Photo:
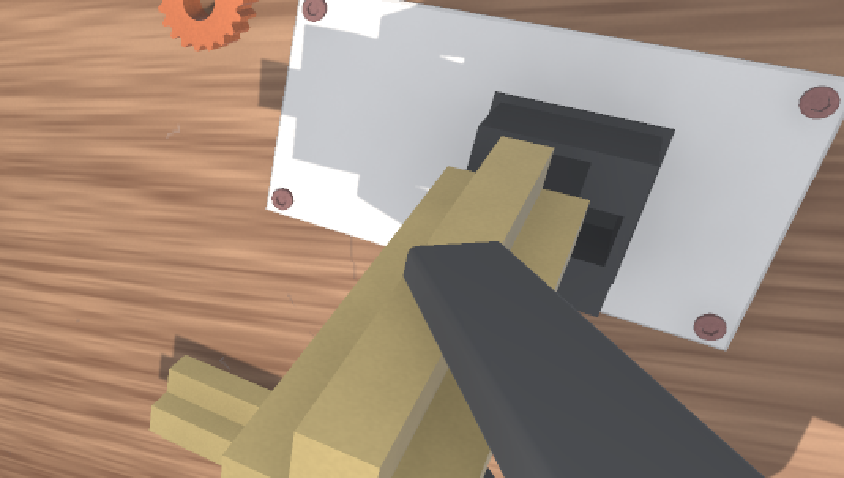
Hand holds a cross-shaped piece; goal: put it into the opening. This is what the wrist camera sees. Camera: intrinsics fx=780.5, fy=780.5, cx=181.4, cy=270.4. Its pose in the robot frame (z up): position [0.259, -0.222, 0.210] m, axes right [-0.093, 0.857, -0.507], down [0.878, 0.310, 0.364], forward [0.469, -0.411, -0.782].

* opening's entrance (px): [538, 221]
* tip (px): [510, 204]
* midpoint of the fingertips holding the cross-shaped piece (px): [426, 345]
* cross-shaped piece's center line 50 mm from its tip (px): [443, 320]
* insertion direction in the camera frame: [0.51, -0.36, 0.78]
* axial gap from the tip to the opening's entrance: 4.7 mm
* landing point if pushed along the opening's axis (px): [514, 197]
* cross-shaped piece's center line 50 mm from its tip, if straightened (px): [457, 291]
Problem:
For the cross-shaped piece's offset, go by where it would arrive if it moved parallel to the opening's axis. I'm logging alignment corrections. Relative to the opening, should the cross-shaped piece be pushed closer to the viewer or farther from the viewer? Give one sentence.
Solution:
It should be pushed farther from the viewer.
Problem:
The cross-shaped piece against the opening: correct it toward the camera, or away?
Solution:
away
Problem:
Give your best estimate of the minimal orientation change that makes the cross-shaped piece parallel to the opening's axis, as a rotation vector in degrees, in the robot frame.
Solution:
[-1, -7, 0]
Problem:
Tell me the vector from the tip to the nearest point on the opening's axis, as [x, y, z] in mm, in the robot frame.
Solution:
[3.9, 6.4, 0.0]
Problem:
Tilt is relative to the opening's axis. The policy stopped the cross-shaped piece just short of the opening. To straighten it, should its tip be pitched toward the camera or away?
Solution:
Its tip should be pitched away from the camera.
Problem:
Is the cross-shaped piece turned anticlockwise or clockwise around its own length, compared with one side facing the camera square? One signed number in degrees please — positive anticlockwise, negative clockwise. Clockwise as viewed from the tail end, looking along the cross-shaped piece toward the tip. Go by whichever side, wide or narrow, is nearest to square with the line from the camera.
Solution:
+13
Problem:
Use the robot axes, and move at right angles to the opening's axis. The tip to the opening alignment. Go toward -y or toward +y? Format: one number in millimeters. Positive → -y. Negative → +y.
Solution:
-6.4
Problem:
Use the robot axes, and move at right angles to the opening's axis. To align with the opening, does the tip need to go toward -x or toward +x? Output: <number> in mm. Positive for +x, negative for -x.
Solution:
+3.9
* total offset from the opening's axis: 7.5 mm
